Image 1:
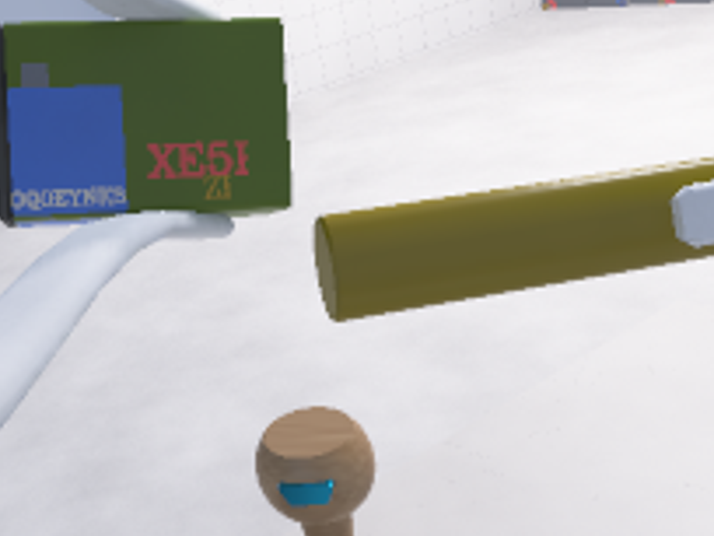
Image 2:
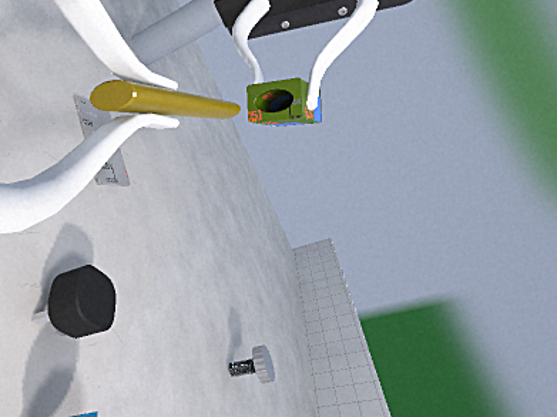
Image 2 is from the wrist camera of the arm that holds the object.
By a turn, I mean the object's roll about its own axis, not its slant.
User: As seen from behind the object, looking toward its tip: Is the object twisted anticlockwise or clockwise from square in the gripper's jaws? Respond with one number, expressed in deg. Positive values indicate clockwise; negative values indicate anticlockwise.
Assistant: 0
